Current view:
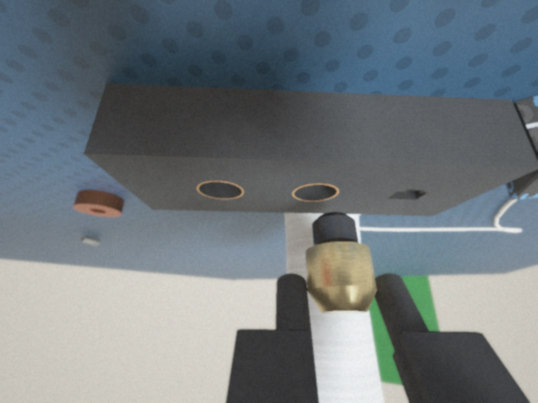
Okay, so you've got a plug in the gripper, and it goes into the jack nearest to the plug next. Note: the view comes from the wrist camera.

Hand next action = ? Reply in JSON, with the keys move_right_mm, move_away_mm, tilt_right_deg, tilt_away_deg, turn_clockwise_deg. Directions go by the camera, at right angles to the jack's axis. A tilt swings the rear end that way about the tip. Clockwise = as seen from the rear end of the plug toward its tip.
{"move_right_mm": -6.3, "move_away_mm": -1.7, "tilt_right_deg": -1, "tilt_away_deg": 7, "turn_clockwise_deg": 0}
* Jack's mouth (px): [315, 193]
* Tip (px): [332, 217]
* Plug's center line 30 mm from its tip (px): [341, 295]
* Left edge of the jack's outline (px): [294, 194]
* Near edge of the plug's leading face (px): [332, 211]
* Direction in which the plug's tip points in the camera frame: [0.01, -0.89, 0.46]
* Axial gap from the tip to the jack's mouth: 11 mm
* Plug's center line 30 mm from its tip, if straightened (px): [339, 296]
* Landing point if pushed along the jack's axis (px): [330, 193]
